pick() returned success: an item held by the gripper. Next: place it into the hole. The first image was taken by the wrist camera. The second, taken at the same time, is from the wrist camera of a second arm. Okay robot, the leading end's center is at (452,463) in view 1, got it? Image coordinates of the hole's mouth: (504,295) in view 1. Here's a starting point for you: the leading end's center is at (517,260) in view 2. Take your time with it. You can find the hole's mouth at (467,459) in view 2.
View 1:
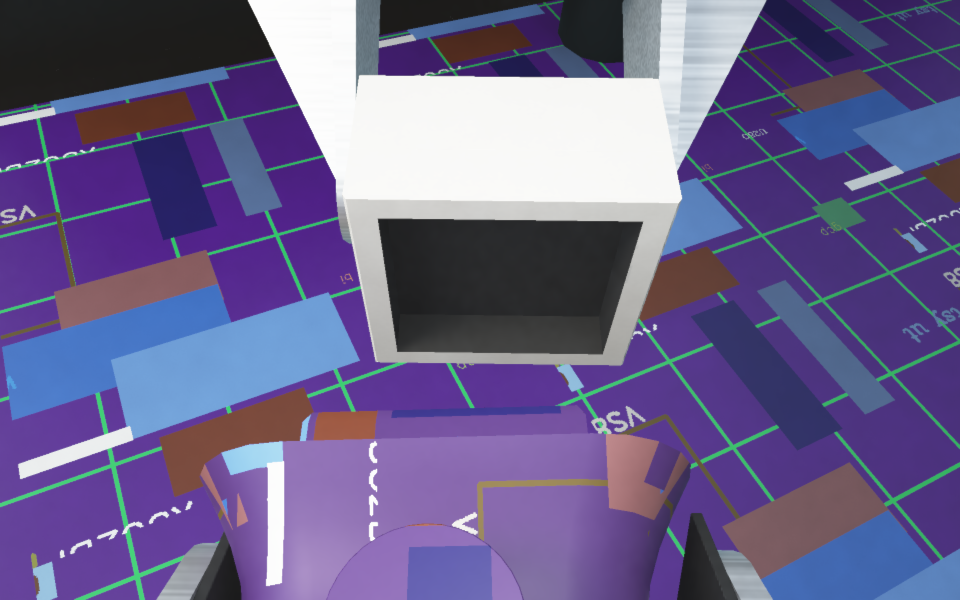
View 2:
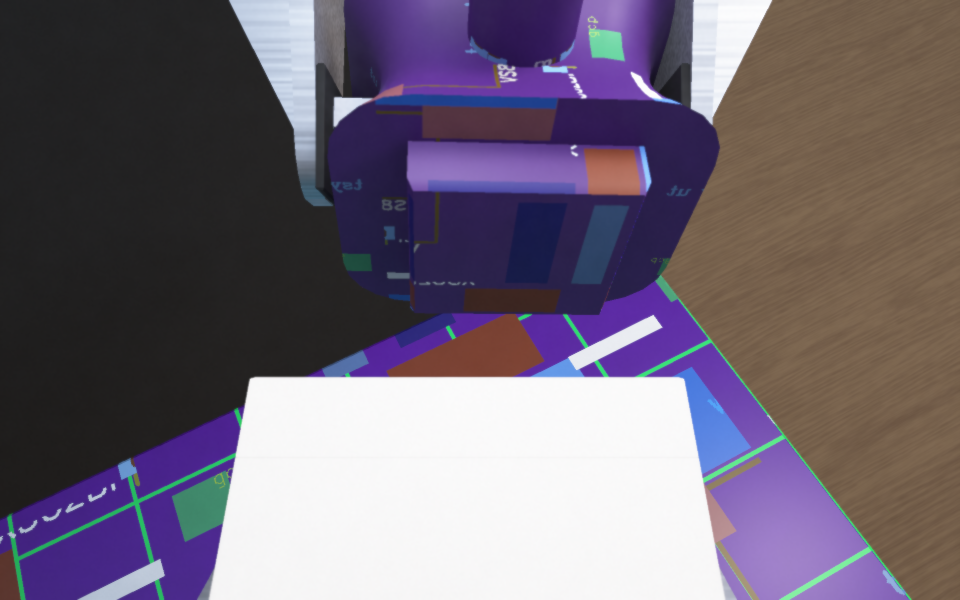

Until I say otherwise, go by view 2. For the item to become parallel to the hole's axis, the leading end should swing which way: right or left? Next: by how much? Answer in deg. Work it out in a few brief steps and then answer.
Leading end at (517,260)
30 mm back along its center line: (507,112)
If it were straight, that would be at (510,118)
The difference has a component of 3.1 px left
At about 6.01 px/mm, that's 3.1 / 6.01 = 0.5 mm
Its tail end leans asin(0.5 / 30) = 1° that way, so its leading end points right
Final answer: 1° left
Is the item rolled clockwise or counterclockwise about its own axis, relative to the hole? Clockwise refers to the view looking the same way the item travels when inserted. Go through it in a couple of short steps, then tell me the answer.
Across its leading end, its midline runs from (414,259) to (619,262)
Matched to the hole, that would run from (414,262) to (620,259)
So it's rolled about 3° counterclockwise
Final answer: Counterclockwise
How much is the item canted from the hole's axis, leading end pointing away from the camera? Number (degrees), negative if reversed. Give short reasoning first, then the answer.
Leading end at (517,260)
30 mm back along its center line: (507,112)
If it were straight, that would be at (510,118)
The difference has a component of 5.5 px toward the camera
At about 4.61 px/mm, that's 5.5 / 4.61 = 1.2 mm
Its tail end leans asin(1.2 / 30) = 2° that way, so its leading end points away from the camera
Final answer: +2
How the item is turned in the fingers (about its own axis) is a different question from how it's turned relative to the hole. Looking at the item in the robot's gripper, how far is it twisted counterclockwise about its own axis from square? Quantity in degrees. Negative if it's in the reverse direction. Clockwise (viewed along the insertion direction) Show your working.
Across its leading end, its midline runs from (414,259) to (619,262)
Square in the fingers, that would run from (414,262) to (620,259)
So it's rolled about 3° counterclockwise
Final answer: +3
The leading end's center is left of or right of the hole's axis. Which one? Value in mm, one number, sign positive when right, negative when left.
+7.5
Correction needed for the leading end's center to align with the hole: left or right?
Left
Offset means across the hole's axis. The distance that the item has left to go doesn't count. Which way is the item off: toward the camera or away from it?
Toward the camera, 3.4 mm.
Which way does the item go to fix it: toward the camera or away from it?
Away from the camera, 3.4 mm.
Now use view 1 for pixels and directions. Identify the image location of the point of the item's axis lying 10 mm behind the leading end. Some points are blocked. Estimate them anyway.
(451,541)
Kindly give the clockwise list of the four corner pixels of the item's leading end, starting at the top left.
(312,412), (576,405), (562,504), (356,508)
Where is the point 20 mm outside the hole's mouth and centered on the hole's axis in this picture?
(506,413)
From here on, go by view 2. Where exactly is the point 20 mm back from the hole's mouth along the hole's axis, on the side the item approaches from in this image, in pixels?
(467,326)
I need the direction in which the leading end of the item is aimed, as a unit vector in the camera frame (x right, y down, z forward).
[0.02, 0.85, -0.53]
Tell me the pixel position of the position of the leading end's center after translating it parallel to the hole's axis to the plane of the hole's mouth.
(526,448)
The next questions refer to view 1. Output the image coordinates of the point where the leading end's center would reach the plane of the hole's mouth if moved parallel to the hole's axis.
(456,280)
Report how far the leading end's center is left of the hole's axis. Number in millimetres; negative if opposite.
+7.2
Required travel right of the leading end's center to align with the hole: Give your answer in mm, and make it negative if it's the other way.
+7.2
